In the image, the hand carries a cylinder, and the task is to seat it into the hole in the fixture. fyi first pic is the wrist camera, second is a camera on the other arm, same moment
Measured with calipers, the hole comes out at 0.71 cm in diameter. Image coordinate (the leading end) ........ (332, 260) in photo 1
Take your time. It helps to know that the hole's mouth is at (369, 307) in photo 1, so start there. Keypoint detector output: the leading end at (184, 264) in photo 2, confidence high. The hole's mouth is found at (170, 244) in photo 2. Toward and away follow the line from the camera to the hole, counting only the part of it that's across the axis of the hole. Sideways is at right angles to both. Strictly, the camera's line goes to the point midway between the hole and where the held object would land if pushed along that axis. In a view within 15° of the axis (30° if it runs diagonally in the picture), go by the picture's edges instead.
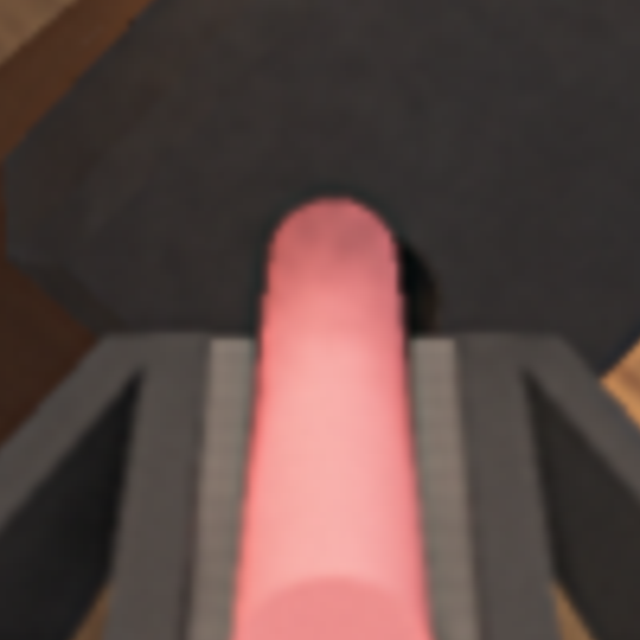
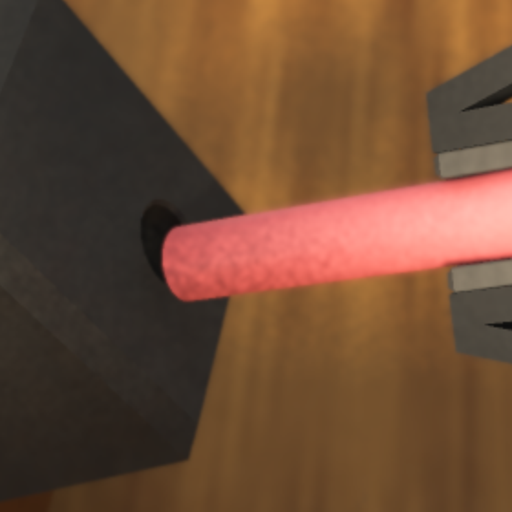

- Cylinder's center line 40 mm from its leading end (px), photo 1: (332, 578)
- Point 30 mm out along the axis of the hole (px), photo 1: (489, 521)
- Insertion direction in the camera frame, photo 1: [-0.14, -0.22, 0.96]
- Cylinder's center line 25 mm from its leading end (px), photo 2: (482, 218)
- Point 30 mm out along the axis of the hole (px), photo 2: (508, 126)
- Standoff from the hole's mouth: 3 mm
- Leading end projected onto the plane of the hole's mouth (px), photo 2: (154, 274)
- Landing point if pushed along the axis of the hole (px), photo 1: (323, 244)

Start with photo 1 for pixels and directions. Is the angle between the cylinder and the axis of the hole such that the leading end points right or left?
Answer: Right

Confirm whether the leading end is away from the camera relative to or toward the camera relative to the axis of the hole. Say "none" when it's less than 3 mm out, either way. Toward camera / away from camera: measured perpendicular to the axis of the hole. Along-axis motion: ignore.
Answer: Toward
